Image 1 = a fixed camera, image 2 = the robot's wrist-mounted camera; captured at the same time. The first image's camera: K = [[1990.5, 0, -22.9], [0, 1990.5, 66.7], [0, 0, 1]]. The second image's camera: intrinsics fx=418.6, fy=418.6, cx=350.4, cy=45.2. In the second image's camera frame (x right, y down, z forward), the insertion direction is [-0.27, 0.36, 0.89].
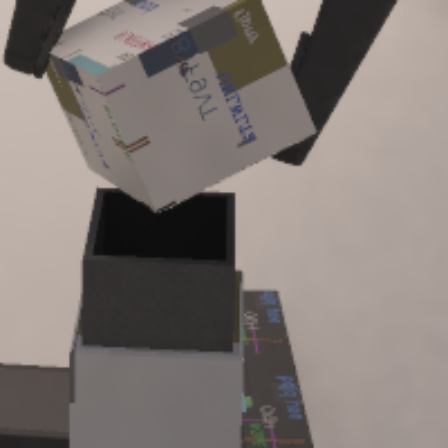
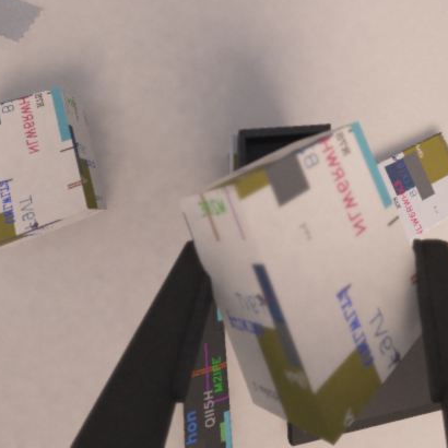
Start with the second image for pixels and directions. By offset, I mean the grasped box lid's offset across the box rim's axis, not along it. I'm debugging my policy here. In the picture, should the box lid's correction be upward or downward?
Upward
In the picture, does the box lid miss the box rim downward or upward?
It misses downward in the picture.
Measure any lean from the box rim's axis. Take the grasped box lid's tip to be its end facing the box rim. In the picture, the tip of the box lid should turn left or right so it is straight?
right
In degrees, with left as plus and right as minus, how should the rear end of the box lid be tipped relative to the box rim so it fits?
+24°
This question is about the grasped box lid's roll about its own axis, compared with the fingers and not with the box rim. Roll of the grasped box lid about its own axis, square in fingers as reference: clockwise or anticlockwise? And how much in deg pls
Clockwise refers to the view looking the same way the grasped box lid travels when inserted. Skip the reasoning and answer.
30 degrees anticlockwise
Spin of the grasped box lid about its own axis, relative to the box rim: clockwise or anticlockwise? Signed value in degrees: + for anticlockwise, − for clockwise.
+21
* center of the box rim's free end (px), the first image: [162, 224]
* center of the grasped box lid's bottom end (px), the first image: [197, 152]
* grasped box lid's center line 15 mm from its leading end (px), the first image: [166, 81]
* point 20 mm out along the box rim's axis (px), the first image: [164, 120]
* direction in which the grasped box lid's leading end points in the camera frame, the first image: [0.41, 0.89, 0.21]
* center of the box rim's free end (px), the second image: [290, 195]
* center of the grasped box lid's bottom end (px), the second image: [275, 255]
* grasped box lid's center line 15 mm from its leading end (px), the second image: [311, 255]
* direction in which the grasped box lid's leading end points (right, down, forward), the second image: [-0.63, 0.35, 0.69]
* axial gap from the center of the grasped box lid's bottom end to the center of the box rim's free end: 1.0 cm
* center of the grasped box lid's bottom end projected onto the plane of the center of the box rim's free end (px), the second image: [271, 252]
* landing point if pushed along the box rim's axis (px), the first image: [196, 201]
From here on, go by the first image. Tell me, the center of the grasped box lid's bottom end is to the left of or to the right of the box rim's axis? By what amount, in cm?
0.6 cm right
